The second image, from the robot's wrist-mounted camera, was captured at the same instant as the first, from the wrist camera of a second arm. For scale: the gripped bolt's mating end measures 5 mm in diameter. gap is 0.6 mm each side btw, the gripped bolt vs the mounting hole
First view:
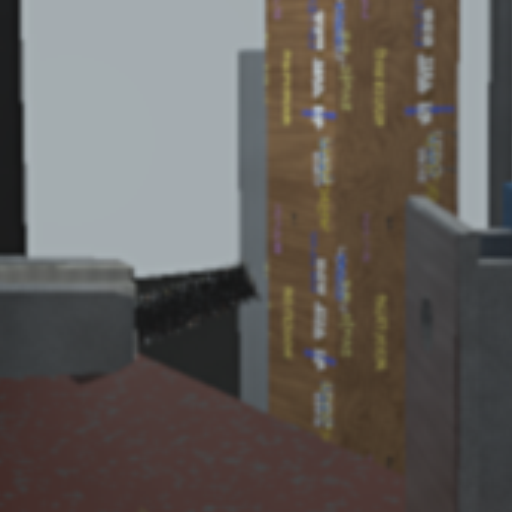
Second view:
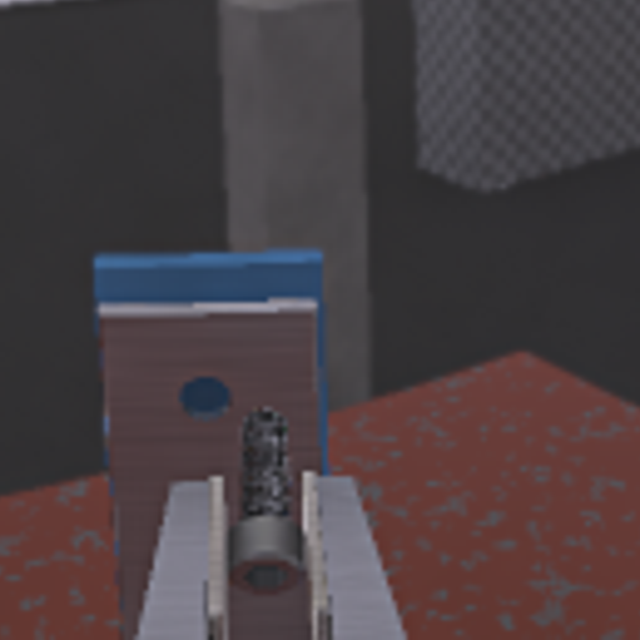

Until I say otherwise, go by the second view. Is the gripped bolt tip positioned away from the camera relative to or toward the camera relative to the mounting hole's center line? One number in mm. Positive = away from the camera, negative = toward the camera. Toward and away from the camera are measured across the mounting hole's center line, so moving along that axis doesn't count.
-6.6

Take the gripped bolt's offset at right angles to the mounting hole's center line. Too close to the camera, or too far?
Too close.

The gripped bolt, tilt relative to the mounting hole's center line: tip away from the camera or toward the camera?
Toward

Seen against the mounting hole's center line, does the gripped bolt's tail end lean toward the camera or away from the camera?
Away
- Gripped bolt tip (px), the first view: (252, 278)
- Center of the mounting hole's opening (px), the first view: (426, 323)
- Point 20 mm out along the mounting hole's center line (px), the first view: (238, 324)
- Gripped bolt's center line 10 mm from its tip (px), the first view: (162, 313)
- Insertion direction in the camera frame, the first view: [1.00, -0.02, -0.05]
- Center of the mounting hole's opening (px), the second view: (205, 398)
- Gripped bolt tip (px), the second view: (264, 422)
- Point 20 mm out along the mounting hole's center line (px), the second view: (203, 479)
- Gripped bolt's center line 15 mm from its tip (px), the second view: (265, 530)
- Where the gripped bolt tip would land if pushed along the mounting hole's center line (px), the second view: (261, 350)
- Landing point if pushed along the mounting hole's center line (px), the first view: (440, 276)
